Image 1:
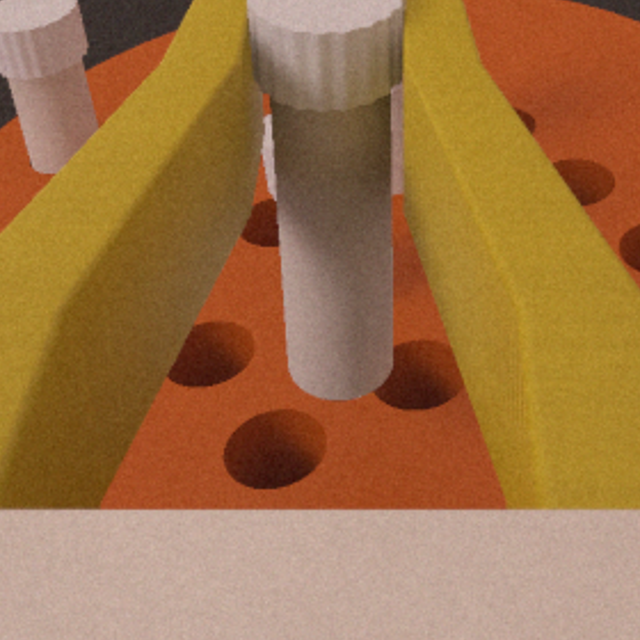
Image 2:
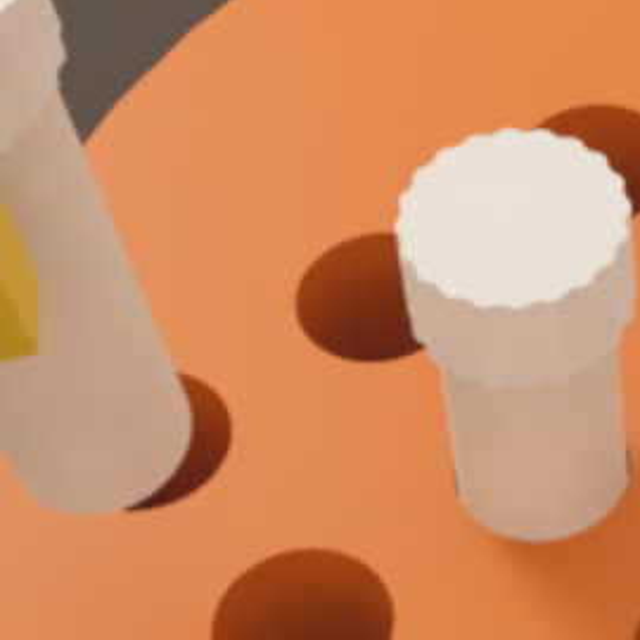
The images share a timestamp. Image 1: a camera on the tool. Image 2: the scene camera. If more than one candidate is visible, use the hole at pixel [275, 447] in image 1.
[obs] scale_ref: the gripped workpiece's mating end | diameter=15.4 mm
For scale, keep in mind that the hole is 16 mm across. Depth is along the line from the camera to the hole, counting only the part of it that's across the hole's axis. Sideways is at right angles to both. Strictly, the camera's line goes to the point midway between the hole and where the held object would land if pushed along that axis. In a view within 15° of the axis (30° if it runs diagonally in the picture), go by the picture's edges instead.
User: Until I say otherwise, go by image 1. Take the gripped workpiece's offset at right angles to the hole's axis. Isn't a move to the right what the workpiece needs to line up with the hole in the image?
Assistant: No
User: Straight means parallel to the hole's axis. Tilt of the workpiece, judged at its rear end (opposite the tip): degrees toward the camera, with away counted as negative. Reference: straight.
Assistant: 5°
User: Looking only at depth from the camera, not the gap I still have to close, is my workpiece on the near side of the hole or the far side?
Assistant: It's on the near side.
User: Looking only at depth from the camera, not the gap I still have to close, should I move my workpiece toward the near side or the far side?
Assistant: Toward the far side.
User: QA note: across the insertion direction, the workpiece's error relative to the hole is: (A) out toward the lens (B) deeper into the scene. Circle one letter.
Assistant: A
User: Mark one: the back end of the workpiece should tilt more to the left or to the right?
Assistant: left
